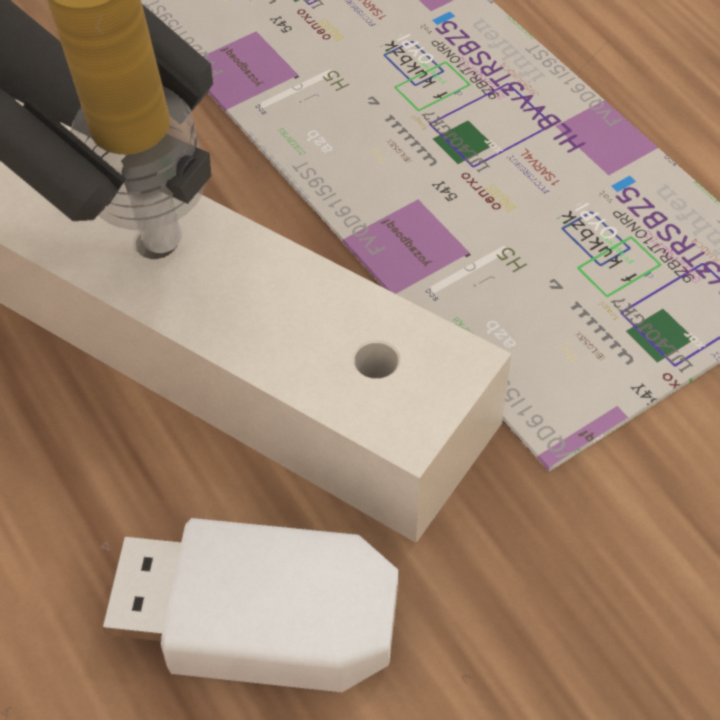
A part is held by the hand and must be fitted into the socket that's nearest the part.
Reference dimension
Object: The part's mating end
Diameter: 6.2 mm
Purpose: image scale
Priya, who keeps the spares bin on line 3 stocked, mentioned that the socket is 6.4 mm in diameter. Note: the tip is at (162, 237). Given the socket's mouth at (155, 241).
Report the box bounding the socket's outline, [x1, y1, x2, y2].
[135, 226, 176, 257]
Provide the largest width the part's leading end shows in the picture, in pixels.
40
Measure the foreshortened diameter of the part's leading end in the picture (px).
31
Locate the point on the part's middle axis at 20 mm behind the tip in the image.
(137, 150)
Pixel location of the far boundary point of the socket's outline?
(152, 226)
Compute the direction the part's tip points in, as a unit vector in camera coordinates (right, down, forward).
[0.06, 0.54, 0.84]
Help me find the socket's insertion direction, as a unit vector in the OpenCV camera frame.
[0.01, 0.58, 0.81]
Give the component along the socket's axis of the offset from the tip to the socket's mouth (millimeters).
2
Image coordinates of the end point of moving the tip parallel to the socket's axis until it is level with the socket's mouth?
(163, 245)
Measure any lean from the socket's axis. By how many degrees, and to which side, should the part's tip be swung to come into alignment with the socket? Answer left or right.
3 degrees, left
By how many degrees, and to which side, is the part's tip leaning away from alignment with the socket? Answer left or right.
3 degrees, right
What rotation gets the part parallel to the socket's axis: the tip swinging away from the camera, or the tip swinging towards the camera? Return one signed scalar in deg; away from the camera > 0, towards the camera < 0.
-2
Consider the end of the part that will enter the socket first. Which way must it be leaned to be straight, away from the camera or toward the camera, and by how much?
Toward the camera, 2°
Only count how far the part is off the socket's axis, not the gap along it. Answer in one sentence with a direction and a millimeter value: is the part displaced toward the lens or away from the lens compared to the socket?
It is displaced 1 mm toward the lens.
